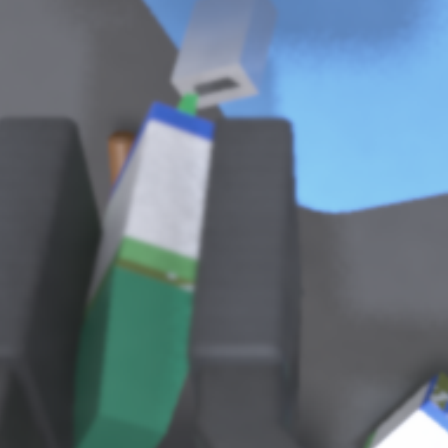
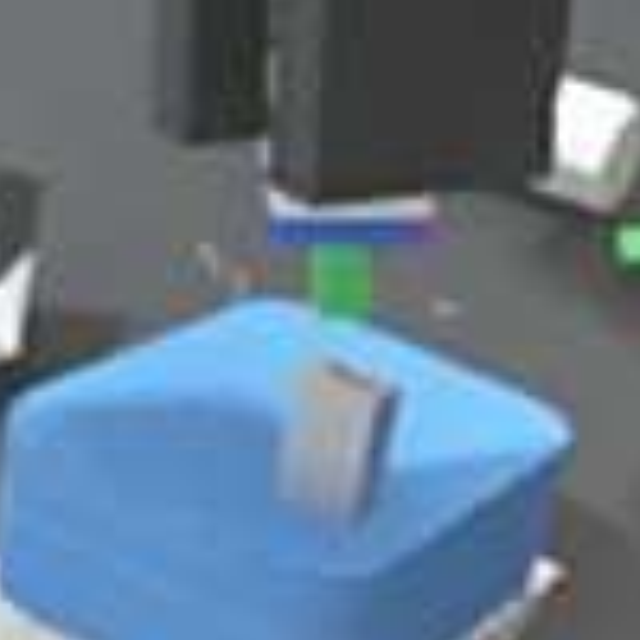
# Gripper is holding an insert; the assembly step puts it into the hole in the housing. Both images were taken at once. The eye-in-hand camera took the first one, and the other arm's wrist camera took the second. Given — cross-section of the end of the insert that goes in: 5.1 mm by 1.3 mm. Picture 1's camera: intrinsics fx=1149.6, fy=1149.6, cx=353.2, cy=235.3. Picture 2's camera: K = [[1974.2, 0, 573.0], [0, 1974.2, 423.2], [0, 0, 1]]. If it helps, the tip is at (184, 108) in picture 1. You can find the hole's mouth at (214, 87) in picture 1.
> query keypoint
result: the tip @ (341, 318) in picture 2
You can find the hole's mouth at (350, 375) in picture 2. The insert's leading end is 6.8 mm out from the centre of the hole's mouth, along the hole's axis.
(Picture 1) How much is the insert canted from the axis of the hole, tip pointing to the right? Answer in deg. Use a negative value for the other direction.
-3

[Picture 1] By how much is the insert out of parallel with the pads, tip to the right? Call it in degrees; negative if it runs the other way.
1

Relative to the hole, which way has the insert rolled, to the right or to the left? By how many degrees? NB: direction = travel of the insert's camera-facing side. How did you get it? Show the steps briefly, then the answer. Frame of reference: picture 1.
Across its tip, its midline runs from (178, 106) to (190, 111)
Matched to the hole, that would run from (181, 104) to (187, 113)
So it's rolled about 40° to the left
Answer: 40° left

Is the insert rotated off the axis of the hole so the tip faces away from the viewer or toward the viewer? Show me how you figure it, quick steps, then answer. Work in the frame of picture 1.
Tip at (184, 108)
30 mm back along its center line: (139, 340)
If it were straight, that would be at (112, 357)
The difference has a component of 20.2 px toward the viewer
At about 5.97 px/mm, that's 20.2 / 5.97 = 3.4 mm
Its back end leans asin(3.4 / 30) = 7° that way, so its tip points away from the viewer
Answer: away

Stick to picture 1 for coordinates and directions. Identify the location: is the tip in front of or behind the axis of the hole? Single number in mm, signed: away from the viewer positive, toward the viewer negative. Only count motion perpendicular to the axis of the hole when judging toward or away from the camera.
-2.8

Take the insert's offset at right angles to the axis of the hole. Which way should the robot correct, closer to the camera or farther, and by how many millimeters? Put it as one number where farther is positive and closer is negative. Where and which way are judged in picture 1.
+2.8 mm
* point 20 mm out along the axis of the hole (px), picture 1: (175, 231)
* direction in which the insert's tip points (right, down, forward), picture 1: [0.03, -0.73, 0.69]
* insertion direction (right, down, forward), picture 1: [0.12, -0.78, 0.61]
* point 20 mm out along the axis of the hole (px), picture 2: (392, 168)
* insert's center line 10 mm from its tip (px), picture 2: (347, 209)
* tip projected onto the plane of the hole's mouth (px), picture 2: (328, 387)
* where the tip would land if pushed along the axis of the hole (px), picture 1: (197, 62)

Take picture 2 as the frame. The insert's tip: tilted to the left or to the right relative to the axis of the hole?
right

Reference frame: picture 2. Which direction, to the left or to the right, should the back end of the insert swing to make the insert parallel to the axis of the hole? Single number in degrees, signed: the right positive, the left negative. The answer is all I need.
7
